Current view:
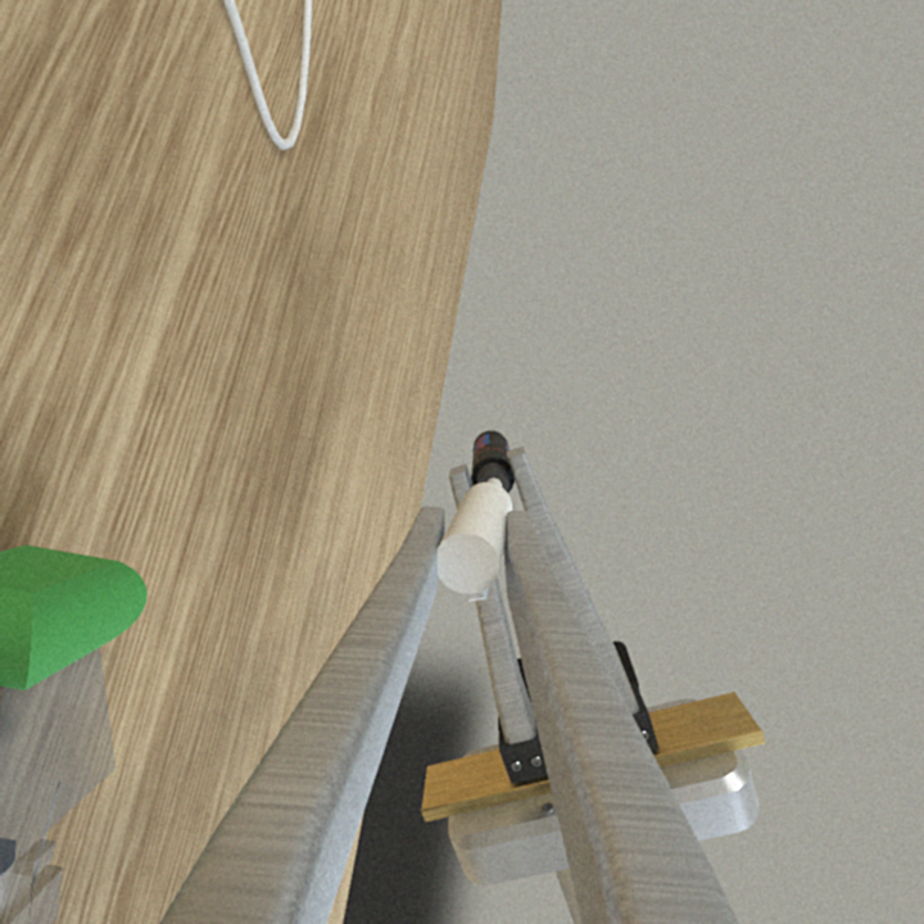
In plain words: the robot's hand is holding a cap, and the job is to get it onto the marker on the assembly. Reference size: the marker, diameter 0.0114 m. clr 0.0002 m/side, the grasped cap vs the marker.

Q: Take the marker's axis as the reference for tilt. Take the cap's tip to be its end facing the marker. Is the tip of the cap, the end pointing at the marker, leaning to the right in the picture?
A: Yes

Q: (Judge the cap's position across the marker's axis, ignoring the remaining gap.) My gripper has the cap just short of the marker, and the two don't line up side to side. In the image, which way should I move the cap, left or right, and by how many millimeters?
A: Right, 2.5 mm

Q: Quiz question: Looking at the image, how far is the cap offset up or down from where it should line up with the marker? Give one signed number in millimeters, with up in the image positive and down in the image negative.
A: +4.1 mm
